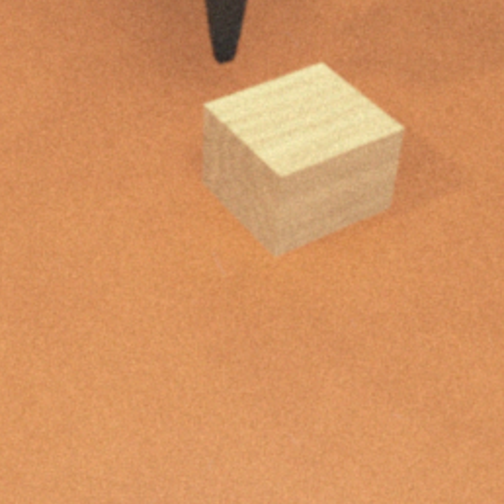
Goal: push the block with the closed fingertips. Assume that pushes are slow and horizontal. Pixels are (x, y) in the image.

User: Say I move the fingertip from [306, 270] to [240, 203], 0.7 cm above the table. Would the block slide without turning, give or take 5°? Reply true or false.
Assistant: false
